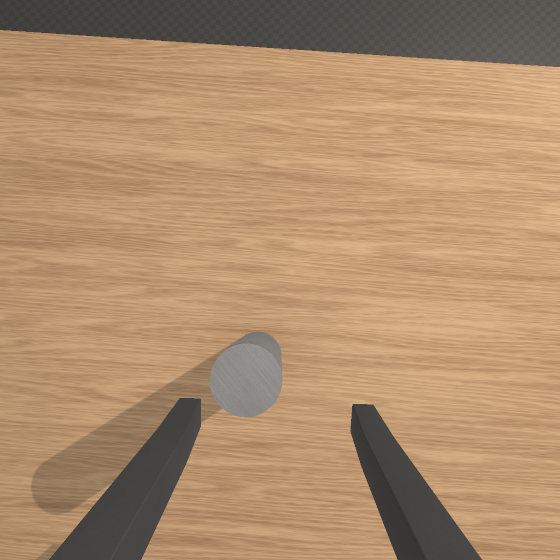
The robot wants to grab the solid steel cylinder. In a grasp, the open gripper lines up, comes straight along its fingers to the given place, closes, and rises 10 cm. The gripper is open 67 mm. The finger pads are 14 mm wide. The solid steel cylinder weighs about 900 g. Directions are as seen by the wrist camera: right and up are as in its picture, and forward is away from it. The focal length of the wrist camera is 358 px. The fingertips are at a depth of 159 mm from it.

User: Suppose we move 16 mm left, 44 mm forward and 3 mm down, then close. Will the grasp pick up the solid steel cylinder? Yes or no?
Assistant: Yes

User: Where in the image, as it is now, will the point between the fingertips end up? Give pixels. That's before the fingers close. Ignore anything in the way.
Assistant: (248, 391)

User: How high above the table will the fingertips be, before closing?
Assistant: 85 mm
